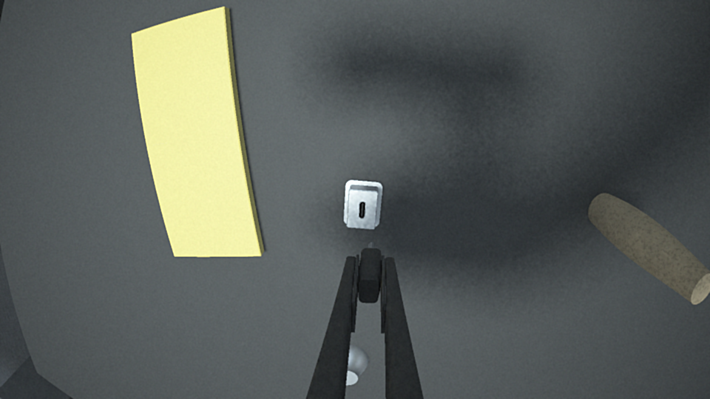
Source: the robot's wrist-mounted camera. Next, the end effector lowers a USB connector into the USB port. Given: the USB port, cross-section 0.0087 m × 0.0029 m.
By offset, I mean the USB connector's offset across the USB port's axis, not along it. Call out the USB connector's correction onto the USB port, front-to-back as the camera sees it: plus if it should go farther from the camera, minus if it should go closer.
-3 mm
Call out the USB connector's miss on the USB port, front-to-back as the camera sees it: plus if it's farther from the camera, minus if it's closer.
+3 mm
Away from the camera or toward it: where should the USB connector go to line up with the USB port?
Toward it
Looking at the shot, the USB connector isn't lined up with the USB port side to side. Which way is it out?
Right
